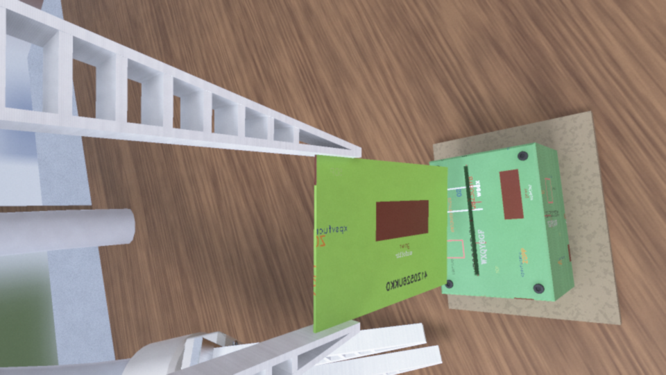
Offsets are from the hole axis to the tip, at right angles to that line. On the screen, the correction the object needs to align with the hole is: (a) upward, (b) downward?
(a) upward

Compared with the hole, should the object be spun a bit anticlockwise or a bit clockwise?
anticlockwise

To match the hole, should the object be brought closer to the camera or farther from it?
Closer

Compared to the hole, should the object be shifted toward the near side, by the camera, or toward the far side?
Toward the near side, 2 mm.

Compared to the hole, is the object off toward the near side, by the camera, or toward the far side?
Toward the far side, 2 mm.
